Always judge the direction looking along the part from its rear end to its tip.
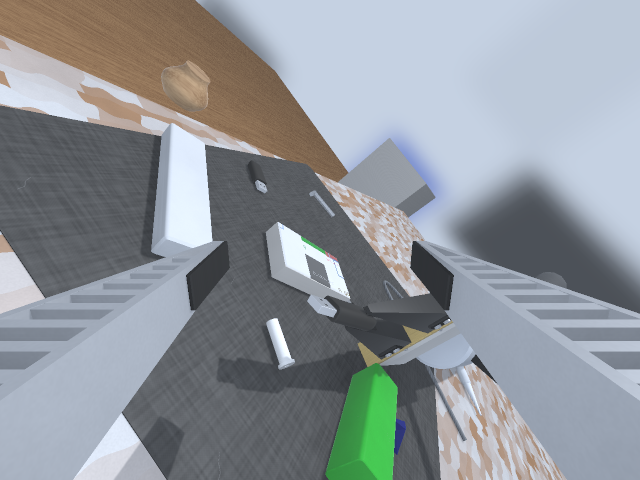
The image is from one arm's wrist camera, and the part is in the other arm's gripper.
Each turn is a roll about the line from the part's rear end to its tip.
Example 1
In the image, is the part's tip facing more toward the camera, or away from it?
toward

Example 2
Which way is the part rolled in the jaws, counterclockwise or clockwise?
clockwise
